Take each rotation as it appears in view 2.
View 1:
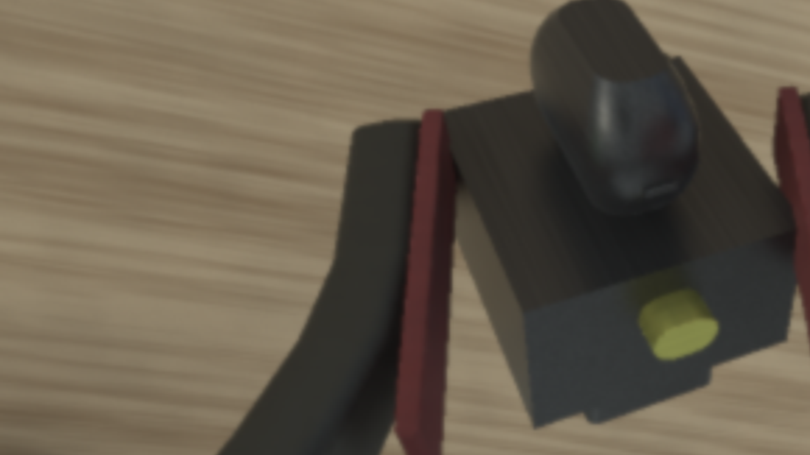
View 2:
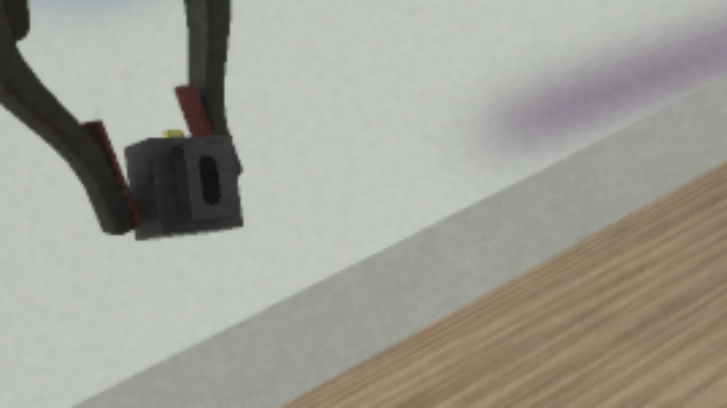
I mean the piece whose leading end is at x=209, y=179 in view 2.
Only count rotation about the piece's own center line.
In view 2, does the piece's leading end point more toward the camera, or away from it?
toward

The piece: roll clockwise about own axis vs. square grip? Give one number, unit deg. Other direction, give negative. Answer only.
19
